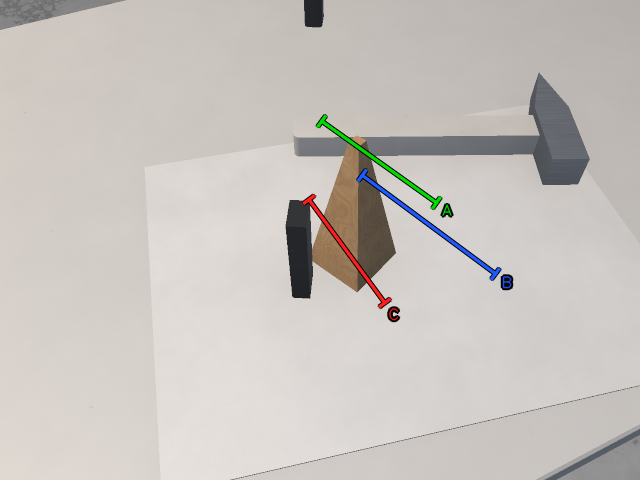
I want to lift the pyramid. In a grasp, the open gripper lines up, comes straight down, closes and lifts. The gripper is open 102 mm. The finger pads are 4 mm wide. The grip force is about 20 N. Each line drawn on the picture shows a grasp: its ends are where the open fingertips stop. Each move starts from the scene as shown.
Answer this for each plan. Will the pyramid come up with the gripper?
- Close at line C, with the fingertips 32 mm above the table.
No
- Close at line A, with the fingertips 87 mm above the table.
No
